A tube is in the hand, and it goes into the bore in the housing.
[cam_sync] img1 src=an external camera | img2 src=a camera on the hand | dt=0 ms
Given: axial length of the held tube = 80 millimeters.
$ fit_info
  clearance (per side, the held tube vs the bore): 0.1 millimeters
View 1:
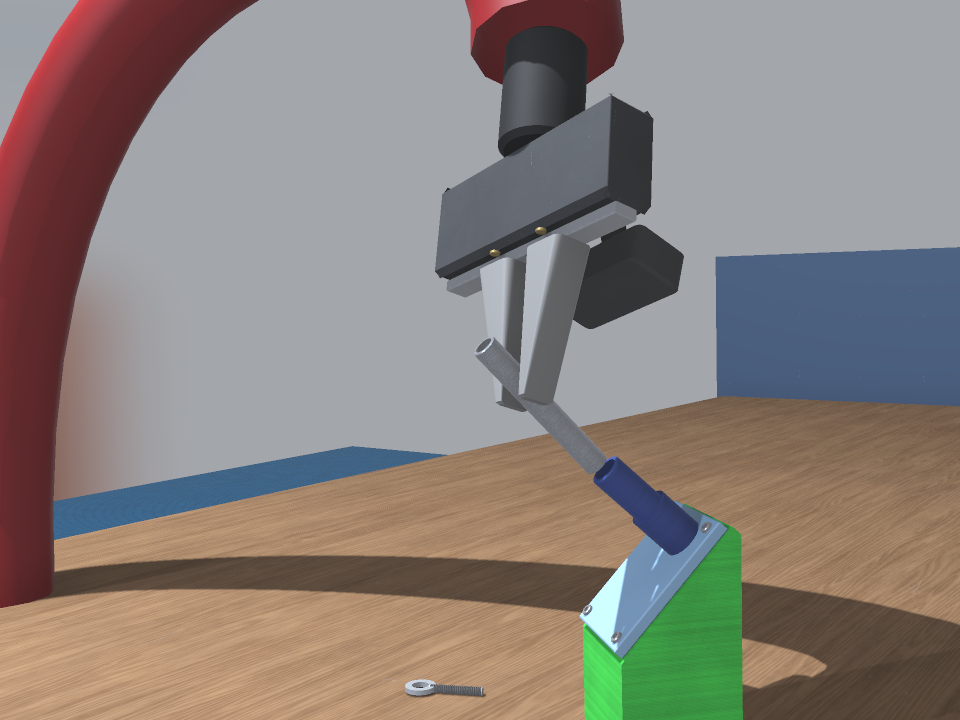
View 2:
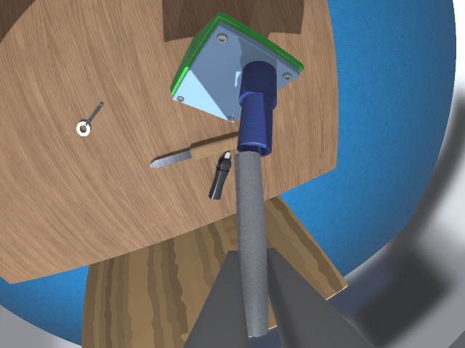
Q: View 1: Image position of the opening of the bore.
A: (605, 469)
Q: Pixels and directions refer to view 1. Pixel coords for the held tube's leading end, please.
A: (596, 464)
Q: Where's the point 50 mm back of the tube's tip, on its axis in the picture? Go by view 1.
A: (527, 391)
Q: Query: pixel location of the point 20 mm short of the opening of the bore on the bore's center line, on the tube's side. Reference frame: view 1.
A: (574, 441)
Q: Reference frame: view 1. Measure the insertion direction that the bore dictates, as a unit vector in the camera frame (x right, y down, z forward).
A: [0.73, 0.65, 0.19]
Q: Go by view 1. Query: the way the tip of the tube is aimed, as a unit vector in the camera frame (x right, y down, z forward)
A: [0.65, 0.68, 0.32]
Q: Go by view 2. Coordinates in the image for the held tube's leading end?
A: (247, 156)
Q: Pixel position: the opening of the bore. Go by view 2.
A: (254, 150)
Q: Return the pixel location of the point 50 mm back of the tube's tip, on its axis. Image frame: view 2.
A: (253, 269)
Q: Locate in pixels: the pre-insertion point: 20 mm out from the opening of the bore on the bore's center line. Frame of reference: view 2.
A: (250, 192)
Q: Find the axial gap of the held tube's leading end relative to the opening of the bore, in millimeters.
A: 3.6 mm
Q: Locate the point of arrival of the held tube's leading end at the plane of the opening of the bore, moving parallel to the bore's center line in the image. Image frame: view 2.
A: (247, 149)
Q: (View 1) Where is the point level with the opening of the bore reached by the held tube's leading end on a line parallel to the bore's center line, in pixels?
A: (602, 469)
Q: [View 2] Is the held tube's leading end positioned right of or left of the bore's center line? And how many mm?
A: Left, 3.0 mm
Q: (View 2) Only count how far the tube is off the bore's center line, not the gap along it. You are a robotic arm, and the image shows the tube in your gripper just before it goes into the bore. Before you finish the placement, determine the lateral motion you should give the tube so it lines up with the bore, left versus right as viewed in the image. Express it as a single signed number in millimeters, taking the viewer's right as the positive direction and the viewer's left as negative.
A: +3.0 mm
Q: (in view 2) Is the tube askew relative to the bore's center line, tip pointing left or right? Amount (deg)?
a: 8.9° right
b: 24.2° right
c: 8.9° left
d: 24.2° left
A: c
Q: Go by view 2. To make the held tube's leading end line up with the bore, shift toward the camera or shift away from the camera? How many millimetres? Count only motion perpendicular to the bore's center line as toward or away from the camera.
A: Away, 1.3 mm
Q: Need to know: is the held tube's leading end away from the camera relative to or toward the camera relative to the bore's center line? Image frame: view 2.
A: Toward
